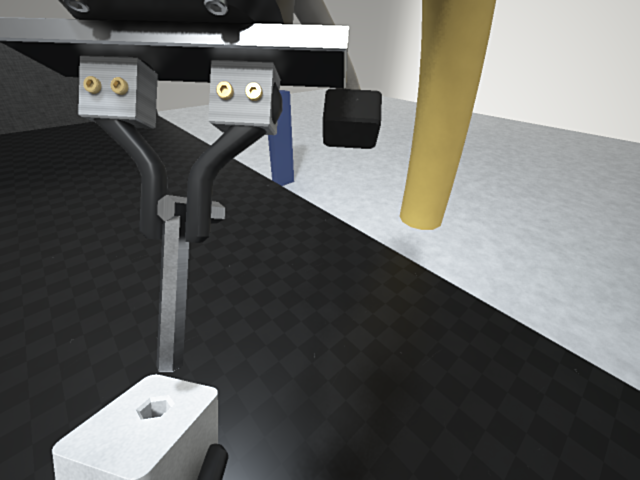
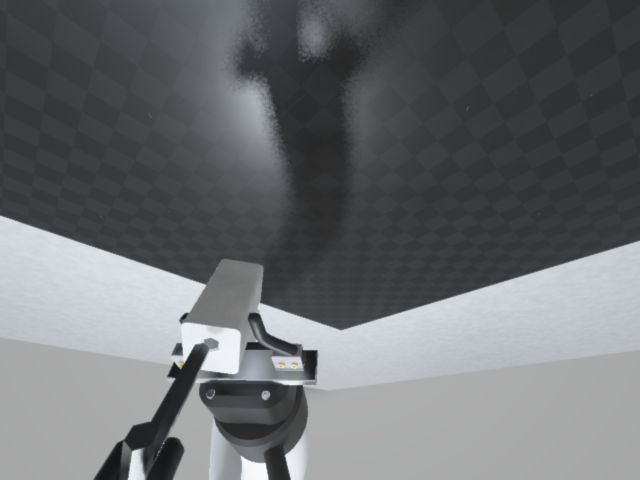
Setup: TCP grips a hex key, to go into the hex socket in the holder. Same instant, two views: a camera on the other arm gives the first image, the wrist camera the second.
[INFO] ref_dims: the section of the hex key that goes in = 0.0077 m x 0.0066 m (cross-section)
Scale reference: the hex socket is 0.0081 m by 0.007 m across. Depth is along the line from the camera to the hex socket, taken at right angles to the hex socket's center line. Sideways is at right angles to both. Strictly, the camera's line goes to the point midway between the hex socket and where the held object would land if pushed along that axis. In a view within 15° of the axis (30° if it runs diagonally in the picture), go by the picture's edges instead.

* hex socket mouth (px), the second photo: (210, 344)
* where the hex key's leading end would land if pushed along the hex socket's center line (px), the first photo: (170, 391)
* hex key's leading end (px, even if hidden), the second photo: (202, 348)
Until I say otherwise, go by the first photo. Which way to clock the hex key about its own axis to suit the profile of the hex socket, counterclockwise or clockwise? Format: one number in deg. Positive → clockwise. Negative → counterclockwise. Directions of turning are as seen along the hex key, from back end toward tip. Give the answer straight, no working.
-8
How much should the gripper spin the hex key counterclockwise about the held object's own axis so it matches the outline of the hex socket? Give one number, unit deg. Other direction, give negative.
8
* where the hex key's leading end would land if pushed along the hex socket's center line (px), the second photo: (209, 334)
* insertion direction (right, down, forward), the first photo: [-0.05, 0.99, 0.16]
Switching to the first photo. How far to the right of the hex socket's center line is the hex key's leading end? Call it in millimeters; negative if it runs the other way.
4.1
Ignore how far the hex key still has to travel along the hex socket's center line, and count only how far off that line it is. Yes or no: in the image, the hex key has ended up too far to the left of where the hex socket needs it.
No
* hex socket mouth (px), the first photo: (155, 406)
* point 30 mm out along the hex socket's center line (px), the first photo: (151, 308)
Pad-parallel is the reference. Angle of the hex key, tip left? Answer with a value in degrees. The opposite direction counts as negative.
0
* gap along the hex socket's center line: 8.2 mm
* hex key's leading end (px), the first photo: (169, 367)
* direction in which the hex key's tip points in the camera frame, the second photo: [0.00, -0.37, 0.93]
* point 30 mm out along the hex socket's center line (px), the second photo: (182, 407)
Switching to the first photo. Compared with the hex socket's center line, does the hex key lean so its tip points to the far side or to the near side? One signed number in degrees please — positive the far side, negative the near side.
-4
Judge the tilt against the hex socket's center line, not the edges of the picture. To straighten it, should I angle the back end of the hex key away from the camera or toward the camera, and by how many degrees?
Toward the camera, 4 degrees
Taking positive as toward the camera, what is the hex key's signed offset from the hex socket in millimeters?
-5.3 mm
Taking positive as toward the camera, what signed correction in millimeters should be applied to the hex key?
+5.3 mm
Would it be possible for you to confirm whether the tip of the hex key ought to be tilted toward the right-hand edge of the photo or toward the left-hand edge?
It ought to be tilted toward the right-hand edge.
